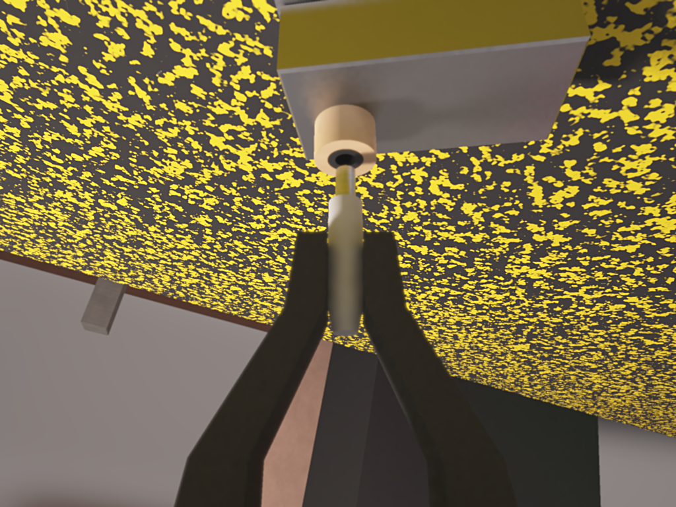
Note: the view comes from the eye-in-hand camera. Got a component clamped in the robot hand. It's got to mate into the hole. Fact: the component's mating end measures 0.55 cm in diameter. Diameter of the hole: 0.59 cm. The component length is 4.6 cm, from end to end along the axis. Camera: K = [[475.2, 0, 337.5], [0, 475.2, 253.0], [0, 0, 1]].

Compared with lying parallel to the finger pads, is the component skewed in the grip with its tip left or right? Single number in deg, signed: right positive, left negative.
0
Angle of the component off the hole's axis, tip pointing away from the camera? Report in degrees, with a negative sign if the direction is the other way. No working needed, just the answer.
0
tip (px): (345, 168)
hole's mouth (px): (345, 160)
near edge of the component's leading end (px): (345, 164)
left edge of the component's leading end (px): (338, 168)
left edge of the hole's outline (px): (335, 160)
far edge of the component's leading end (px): (345, 172)
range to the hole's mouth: 13.5 cm
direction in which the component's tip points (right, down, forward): [0.01, -0.91, 0.42]
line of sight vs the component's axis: 55°
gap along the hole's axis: 3 mm
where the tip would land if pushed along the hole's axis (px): (345, 160)
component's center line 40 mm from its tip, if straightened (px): (347, 307)
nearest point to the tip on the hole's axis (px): (345, 168)
